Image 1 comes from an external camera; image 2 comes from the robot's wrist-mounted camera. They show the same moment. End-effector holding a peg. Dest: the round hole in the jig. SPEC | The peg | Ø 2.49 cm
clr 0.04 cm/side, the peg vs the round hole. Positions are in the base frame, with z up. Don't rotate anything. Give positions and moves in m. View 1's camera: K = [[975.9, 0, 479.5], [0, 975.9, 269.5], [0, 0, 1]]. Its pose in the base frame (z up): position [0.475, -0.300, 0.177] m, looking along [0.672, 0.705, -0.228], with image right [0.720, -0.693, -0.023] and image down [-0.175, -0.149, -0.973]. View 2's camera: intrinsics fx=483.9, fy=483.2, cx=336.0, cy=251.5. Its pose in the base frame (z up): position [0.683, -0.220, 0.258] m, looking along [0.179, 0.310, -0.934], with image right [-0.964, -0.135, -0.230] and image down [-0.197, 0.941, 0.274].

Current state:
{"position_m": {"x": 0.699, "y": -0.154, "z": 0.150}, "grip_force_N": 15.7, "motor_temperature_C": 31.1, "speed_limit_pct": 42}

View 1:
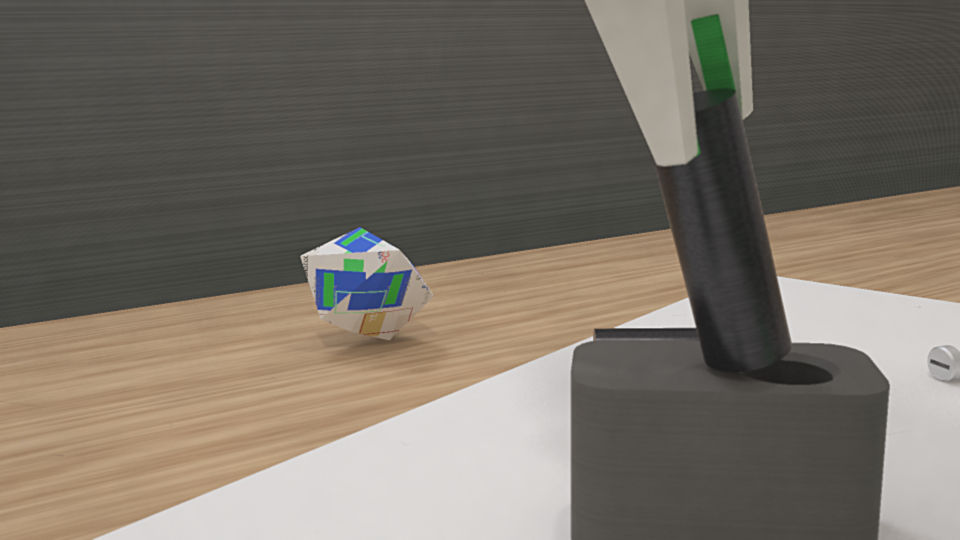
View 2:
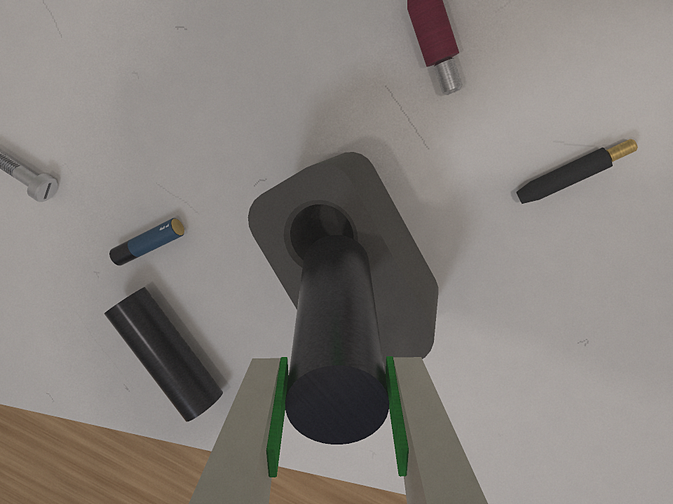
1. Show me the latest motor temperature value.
31.1 C

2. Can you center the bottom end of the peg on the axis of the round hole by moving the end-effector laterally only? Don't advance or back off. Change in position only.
{"x": 0.009, "y": -0.008, "z": 0.000}
